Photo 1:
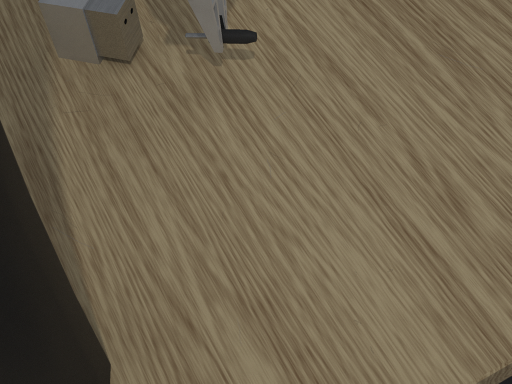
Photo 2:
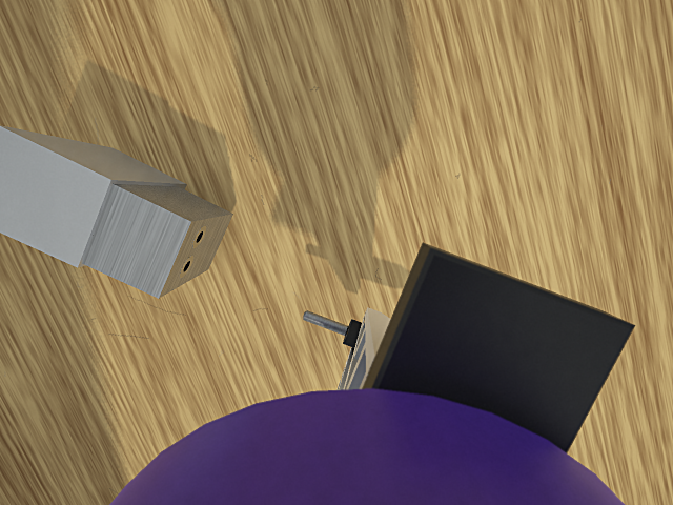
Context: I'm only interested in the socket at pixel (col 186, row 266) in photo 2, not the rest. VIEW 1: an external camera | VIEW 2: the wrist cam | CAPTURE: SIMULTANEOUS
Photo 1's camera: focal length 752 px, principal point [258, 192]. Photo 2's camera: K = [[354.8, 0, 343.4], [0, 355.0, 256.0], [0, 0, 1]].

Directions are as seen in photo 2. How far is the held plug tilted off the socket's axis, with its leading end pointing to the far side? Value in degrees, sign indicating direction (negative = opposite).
+6

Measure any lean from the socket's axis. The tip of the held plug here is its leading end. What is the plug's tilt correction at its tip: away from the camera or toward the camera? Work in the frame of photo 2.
The tip needs 6° toward the camera.

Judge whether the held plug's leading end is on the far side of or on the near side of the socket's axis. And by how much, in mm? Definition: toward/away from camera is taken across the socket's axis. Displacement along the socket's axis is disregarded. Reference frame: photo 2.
far side, 5 mm

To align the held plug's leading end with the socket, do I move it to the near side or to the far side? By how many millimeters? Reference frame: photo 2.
near side, 5 mm

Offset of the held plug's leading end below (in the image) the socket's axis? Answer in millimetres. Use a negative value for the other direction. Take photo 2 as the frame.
-2

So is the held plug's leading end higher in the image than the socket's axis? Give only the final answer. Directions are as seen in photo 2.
yes

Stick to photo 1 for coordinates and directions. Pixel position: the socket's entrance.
[125, 21]

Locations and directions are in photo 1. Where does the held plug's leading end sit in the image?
[186, 35]

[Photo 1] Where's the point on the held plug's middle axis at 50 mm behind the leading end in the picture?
[253, 37]

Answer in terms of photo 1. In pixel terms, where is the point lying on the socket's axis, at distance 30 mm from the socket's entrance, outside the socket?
[164, 27]

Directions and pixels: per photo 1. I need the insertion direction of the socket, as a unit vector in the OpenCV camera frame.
[-0.96, -0.19, 0.22]

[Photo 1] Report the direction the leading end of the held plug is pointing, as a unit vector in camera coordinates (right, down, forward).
[-0.97, -0.06, 0.22]

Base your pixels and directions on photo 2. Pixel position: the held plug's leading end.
[303, 314]

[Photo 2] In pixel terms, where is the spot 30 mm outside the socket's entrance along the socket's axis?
[262, 302]

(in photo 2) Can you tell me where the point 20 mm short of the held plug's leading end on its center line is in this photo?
[352, 333]

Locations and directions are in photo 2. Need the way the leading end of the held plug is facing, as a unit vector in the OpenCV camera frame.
[-0.93, -0.36, 0.00]

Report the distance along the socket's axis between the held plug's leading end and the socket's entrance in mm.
46 mm

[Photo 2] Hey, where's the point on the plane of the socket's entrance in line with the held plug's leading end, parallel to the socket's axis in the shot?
[193, 262]

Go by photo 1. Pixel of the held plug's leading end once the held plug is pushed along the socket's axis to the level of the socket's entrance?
[127, 26]
